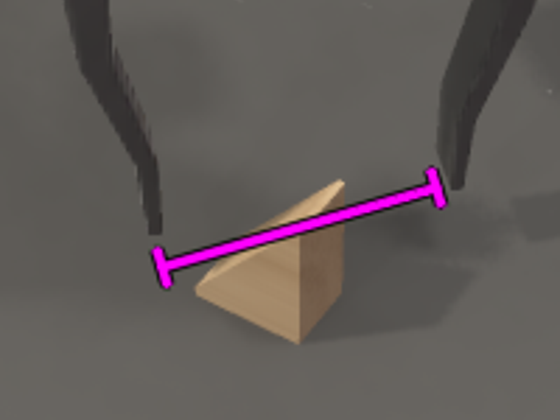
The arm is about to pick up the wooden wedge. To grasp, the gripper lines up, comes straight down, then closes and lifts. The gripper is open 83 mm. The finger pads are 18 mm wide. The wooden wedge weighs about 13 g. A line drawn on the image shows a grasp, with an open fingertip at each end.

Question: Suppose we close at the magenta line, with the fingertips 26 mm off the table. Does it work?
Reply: Yes
